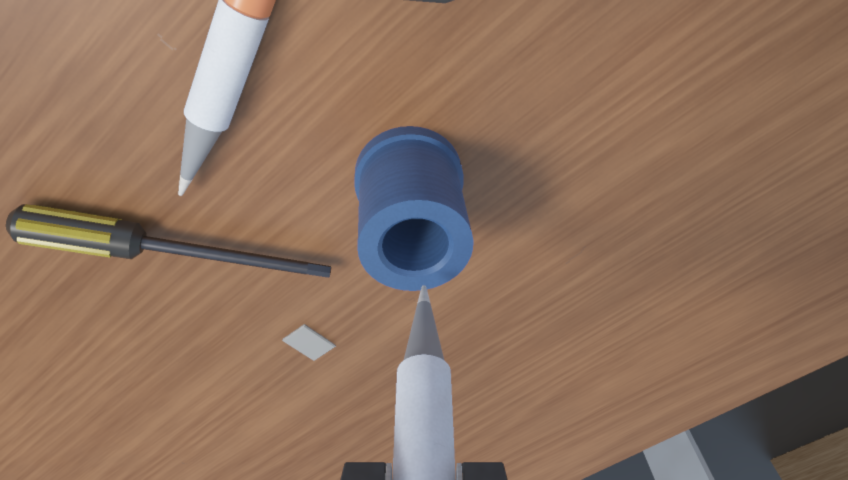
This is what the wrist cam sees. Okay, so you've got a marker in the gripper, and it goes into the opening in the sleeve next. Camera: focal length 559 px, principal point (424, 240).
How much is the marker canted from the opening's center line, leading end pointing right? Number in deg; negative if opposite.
4

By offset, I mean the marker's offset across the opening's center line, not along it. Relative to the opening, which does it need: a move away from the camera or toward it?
toward

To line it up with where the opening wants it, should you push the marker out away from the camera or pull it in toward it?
Pull in

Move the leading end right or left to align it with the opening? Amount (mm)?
left, 1.4 mm

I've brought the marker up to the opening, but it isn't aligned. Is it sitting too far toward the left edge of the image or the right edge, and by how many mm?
The right edge, 1.4 mm

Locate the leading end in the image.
(423, 287)

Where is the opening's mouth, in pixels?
(415, 248)

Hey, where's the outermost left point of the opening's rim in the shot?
(382, 251)

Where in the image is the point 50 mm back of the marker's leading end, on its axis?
(423, 417)

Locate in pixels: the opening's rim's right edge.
(449, 244)

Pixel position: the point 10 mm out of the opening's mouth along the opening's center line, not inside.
(417, 267)

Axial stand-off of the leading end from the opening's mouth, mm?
8.3 mm

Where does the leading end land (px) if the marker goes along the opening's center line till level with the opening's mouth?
(422, 270)

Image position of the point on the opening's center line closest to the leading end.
(417, 264)
